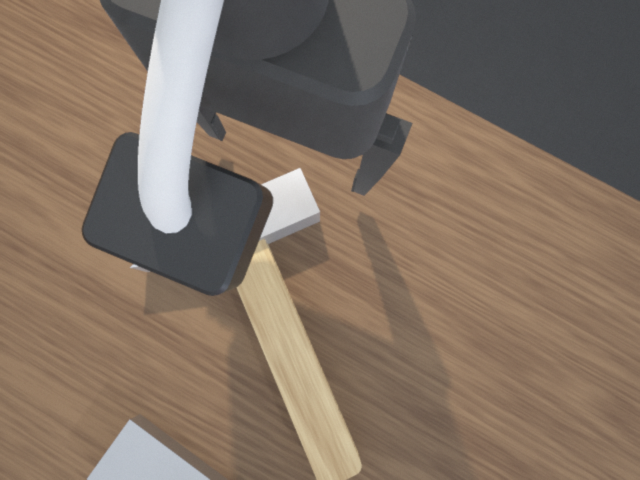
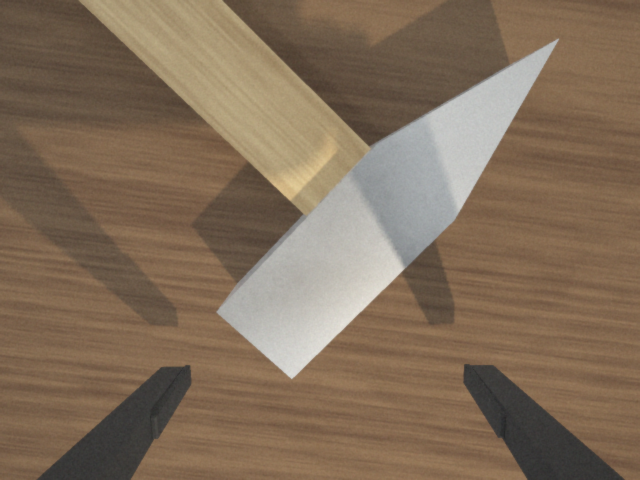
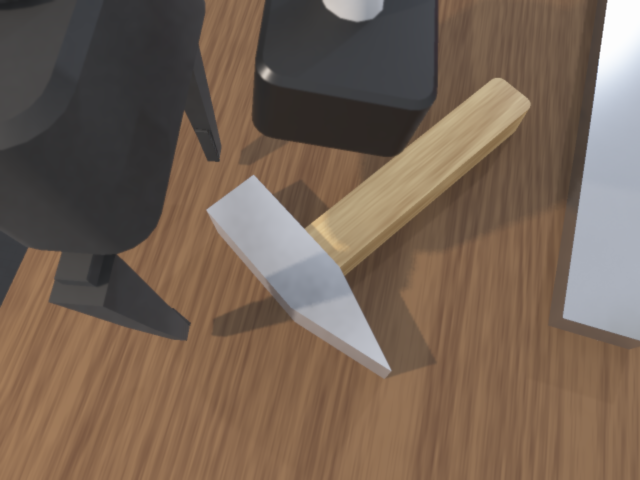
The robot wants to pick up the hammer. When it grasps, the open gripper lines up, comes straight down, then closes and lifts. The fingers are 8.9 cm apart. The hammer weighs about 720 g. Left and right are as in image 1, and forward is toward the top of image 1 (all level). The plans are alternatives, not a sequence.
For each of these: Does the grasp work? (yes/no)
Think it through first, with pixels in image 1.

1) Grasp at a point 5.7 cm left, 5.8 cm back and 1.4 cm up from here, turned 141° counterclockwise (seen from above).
Open fingertips: (157, 185) and (224, 314)
Their height above the table: 3.3 cm
Way in: clear.
Between the pads: nothing. They close 0.2 cm short of it.
Answer: no

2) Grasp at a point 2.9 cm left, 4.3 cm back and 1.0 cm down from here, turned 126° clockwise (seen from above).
Open fingertips: (184, 267) and (301, 194)
Their height above the table: 0.9 cm
Way in: a finger hits the hammer at (298, 181).
Answer: no
